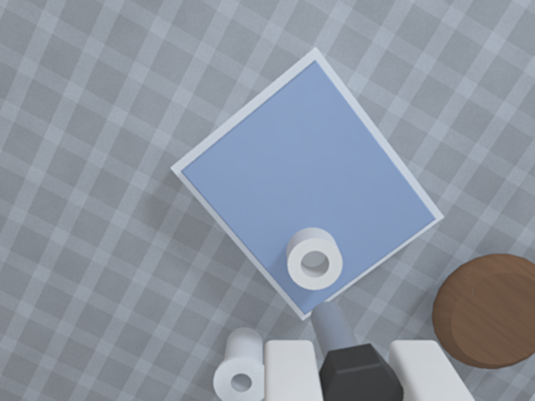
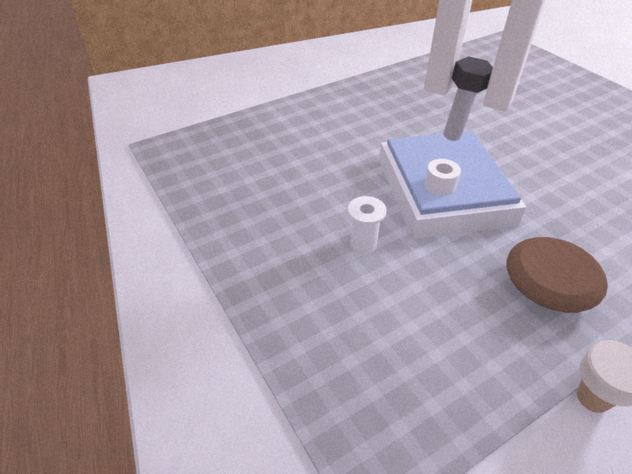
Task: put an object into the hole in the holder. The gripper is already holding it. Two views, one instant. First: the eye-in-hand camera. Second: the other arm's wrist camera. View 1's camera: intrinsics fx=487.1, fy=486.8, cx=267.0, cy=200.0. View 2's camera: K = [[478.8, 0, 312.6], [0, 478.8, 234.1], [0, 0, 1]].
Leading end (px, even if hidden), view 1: (325, 314)
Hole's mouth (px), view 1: (315, 264)
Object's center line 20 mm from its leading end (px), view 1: (340, 348)
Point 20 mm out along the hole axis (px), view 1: (320, 286)
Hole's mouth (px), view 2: (444, 168)
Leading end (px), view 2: (451, 136)
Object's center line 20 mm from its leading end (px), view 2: (462, 106)
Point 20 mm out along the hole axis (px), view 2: (450, 141)
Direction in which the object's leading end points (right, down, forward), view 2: [-0.07, 0.67, 0.74]
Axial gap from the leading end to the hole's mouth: 27.1 mm
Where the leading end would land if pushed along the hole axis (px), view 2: (442, 174)
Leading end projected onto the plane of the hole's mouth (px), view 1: (317, 280)

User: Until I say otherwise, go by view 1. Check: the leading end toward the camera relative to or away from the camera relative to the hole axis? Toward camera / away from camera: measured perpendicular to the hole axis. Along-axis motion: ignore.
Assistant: Away

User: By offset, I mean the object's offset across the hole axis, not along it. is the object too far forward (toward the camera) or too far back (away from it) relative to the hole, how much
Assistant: too far back, 6.5 mm

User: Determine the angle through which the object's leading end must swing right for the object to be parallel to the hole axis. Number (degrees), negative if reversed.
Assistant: +4

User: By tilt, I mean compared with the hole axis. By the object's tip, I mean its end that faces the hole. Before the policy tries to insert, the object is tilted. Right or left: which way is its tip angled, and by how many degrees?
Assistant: Left, 4 degrees

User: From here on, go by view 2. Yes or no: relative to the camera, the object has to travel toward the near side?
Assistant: No

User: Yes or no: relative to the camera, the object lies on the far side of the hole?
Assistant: No
